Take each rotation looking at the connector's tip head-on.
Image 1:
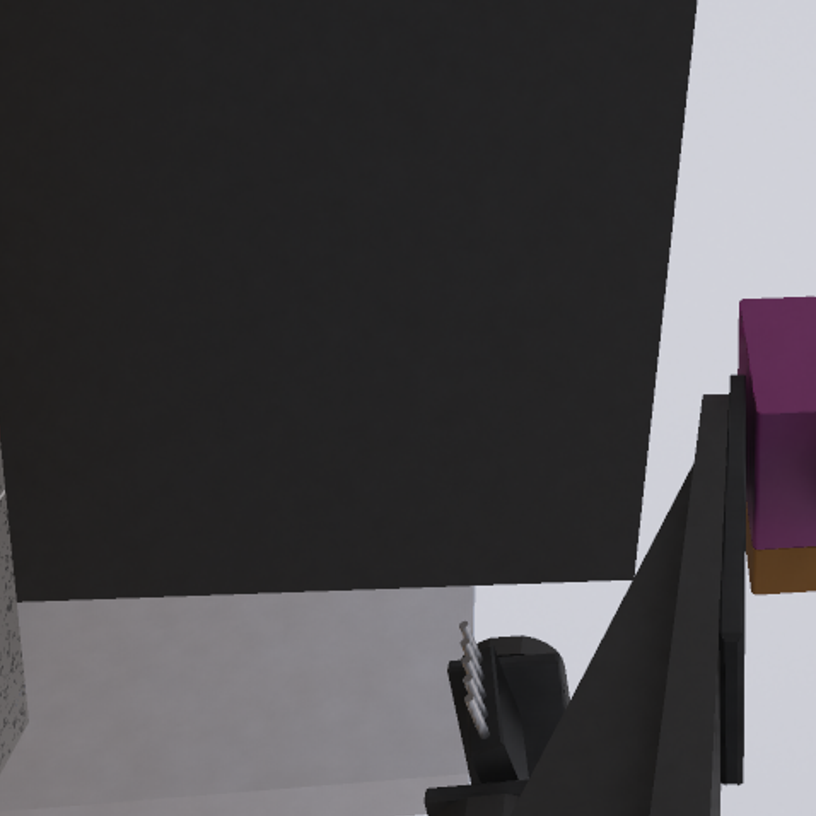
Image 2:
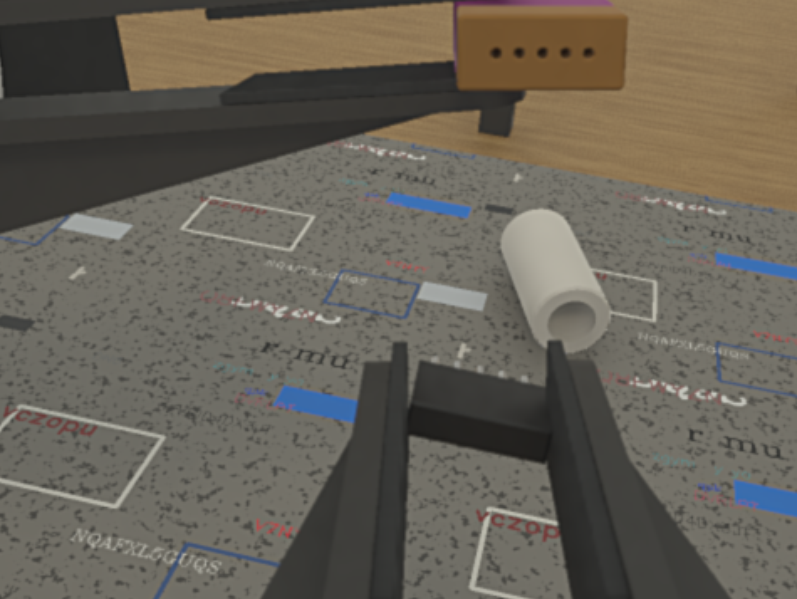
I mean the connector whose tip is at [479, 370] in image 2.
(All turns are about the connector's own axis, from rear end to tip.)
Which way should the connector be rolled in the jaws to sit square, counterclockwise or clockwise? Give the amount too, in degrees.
12.1 degrees clockwise

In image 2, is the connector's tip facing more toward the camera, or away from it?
Away
